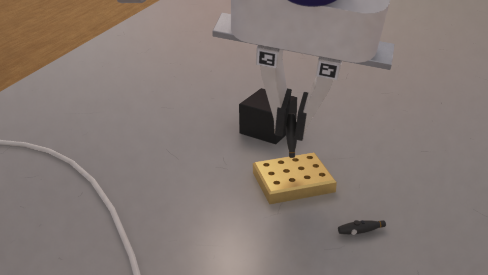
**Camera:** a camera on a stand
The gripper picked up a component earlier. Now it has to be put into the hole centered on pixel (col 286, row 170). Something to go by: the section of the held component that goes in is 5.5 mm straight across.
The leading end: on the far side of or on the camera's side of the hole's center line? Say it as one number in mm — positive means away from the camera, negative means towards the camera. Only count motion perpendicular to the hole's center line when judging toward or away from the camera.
-2.9
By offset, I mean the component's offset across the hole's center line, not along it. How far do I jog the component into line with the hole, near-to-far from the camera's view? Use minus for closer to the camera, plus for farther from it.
+2.9 mm
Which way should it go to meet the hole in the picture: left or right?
Left
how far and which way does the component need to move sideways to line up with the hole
4.7 mm left
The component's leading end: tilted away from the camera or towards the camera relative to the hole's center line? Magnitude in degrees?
21.3 degrees towards
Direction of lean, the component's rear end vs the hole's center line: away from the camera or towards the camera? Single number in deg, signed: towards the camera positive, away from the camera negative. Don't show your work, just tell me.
-21.3
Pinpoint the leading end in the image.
(292, 157)
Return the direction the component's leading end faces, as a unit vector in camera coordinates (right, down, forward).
[0.03, 0.99, 0.15]
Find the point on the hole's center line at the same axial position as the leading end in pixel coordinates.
(286, 155)
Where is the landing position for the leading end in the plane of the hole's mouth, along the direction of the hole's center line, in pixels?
(291, 172)
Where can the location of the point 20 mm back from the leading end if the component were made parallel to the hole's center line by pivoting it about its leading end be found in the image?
(292, 138)
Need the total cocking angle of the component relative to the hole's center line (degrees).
21.5
